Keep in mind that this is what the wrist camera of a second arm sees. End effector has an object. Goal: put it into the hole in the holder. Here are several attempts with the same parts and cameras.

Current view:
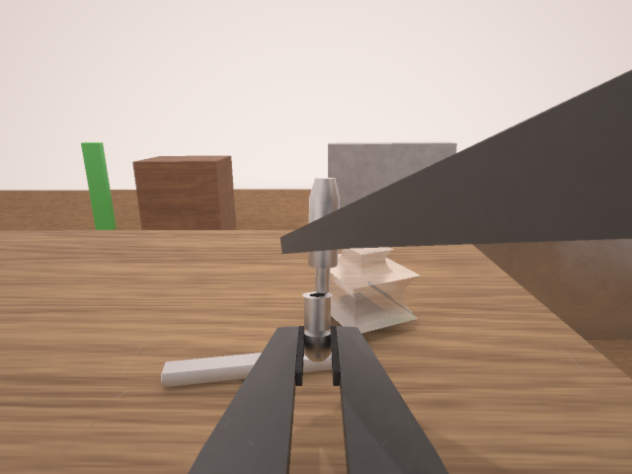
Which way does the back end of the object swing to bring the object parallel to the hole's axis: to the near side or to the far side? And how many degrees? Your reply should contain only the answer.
far side, 7°

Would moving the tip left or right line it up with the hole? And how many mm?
left, 1.7 mm

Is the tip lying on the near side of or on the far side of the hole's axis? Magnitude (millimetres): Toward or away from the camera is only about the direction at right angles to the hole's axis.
far side, 2.4 mm

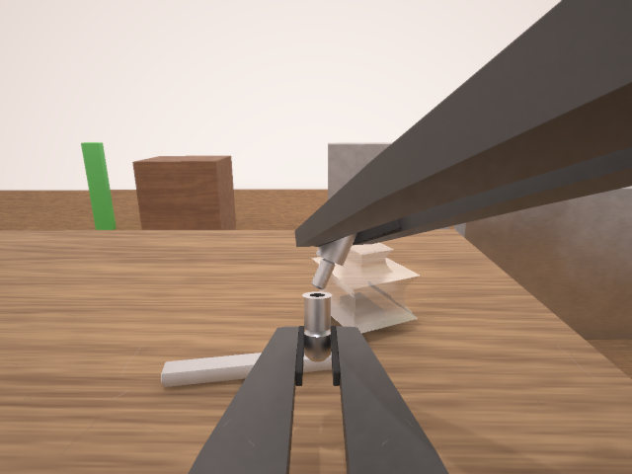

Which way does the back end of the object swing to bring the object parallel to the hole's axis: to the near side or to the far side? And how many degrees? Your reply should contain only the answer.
near side, 6°

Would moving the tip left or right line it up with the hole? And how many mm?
0.0 mm

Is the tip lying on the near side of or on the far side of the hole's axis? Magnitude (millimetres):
0.0 mm

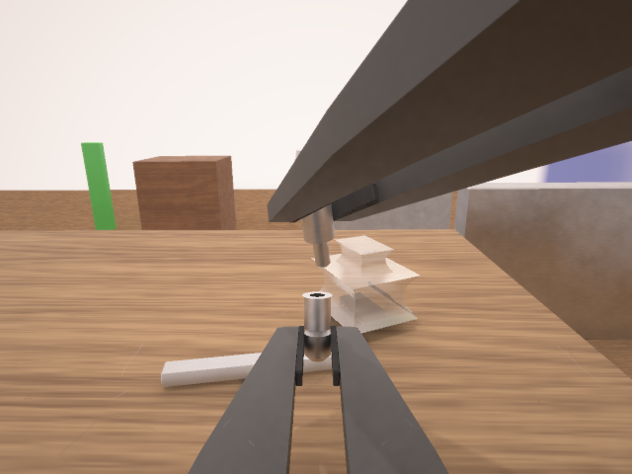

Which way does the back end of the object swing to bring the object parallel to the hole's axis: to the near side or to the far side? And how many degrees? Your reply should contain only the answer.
far side, 18°

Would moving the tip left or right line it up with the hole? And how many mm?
left, 2.2 mm

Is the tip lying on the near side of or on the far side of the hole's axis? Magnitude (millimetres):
near side, 1.1 mm

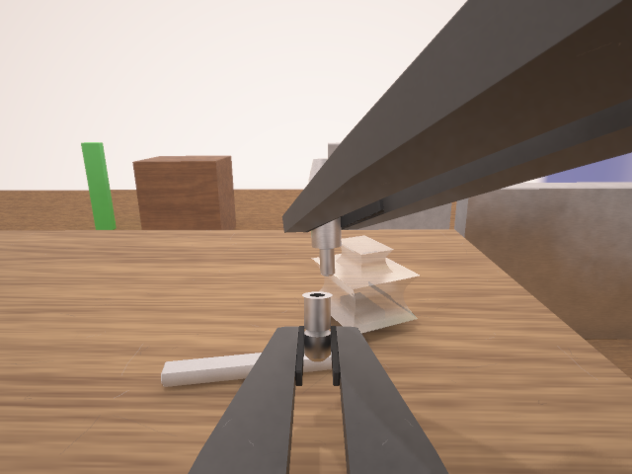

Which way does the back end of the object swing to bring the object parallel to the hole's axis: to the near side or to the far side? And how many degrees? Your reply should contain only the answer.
far side, 5°

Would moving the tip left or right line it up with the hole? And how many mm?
left, 3.9 mm

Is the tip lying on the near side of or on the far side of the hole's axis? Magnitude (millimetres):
far side, 2.2 mm

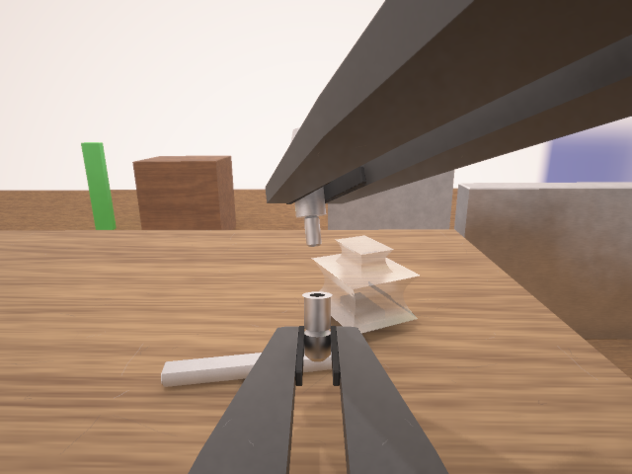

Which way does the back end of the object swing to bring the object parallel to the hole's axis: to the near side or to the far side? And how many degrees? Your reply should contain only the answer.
near side, 5°

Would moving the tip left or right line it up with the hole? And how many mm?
right, 1.0 mm

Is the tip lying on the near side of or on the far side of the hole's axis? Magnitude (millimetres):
near side, 0.7 mm

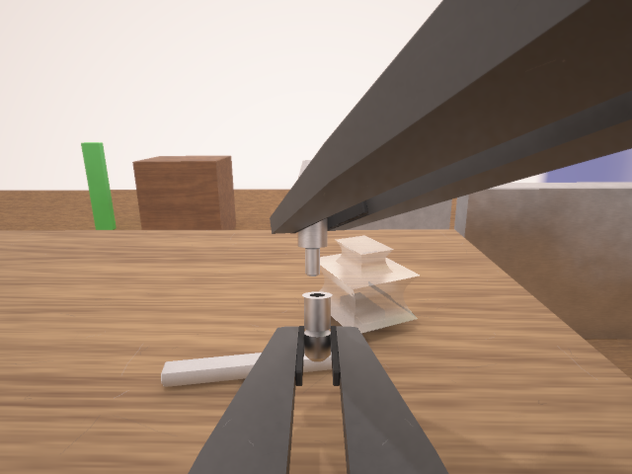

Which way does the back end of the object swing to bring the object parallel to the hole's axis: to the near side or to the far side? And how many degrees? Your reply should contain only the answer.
0°

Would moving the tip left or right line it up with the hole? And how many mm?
right, 1.7 mm

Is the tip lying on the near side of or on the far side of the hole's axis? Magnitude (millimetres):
far side, 3.4 mm

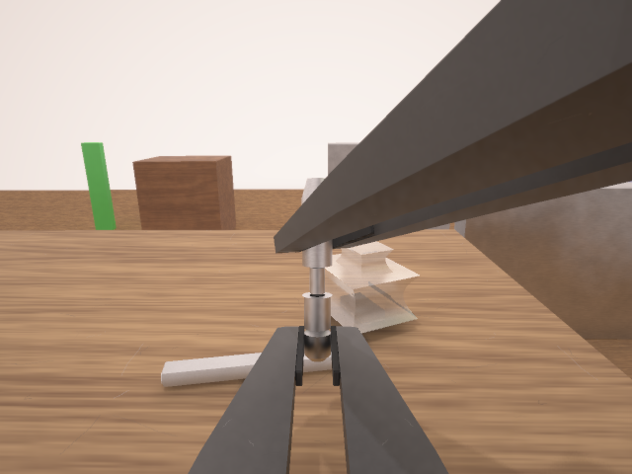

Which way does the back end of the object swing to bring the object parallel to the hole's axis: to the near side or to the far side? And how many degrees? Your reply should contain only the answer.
0°

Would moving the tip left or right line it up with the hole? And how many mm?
0.0 mm

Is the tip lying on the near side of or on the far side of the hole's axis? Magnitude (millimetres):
0.0 mm

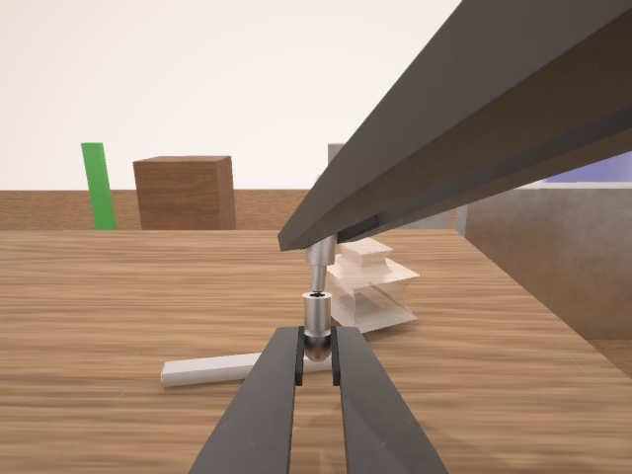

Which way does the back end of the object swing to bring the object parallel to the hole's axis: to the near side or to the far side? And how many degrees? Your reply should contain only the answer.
far side, 3°

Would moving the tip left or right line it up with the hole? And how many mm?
right, 0.1 mm

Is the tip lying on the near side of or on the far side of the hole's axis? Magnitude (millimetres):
far side, 0.1 mm
